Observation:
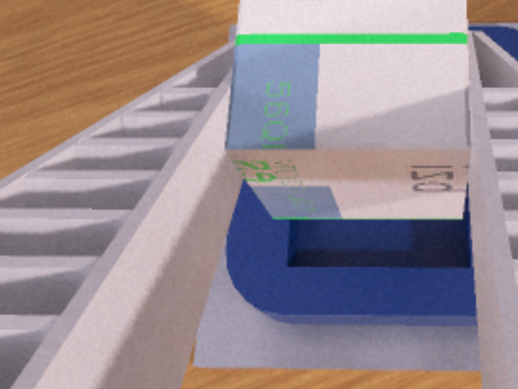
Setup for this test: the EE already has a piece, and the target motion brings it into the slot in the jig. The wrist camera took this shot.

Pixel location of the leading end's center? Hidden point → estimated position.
[369, 128]
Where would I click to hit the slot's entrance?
[379, 175]
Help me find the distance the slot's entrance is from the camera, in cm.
19.1 cm
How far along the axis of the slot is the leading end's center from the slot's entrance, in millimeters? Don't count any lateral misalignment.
Unclear from nearly end-on: roughly 30 to 50 mm. A look from the side would settle it.
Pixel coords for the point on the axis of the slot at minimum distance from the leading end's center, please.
[369, 126]
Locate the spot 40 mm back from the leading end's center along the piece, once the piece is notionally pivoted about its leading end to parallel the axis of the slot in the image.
[351, 38]
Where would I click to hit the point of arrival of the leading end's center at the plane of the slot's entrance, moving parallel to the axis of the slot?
[379, 177]
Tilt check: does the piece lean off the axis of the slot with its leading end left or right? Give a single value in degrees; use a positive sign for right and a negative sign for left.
0
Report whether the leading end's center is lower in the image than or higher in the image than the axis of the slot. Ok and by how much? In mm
0 mm
